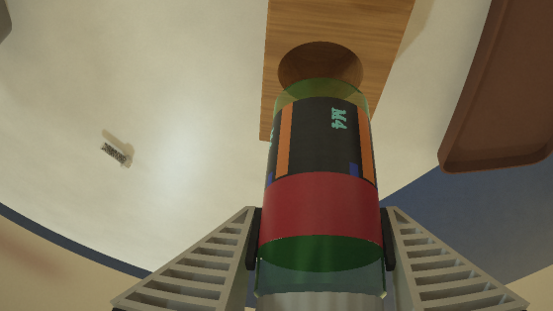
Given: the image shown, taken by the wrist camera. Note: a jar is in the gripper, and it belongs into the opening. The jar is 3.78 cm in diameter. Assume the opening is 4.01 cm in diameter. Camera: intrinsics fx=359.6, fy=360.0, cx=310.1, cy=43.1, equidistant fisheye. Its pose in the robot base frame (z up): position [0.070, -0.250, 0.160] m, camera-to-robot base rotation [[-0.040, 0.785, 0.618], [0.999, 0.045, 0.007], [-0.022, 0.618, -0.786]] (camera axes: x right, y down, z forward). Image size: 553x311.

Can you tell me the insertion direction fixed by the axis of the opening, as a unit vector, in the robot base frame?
[0.00, 0.00, -1.00]

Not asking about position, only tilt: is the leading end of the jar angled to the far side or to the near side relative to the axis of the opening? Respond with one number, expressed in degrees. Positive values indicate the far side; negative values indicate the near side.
0

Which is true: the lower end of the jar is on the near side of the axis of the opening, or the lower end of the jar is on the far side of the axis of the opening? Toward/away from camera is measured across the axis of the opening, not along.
near side

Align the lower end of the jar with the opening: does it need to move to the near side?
no

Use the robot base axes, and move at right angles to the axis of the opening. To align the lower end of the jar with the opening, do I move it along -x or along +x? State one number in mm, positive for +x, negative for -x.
5.2

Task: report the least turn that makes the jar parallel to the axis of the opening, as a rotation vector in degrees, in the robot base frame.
[0, 0, 0]

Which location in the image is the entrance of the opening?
(320, 75)

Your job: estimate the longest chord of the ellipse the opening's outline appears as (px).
86

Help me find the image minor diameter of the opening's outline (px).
63

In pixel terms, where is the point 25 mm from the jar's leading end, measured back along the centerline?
(321, 159)

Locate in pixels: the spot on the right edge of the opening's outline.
(363, 75)

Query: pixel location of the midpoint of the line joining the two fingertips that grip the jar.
(320, 212)

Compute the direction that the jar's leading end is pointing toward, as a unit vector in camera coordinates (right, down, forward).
[0.02, -0.62, 0.79]

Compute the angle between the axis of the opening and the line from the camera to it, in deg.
43

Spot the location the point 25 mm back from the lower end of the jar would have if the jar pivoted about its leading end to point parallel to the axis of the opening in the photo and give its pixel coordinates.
(321, 159)

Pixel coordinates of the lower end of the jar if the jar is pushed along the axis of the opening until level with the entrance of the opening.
(321, 67)
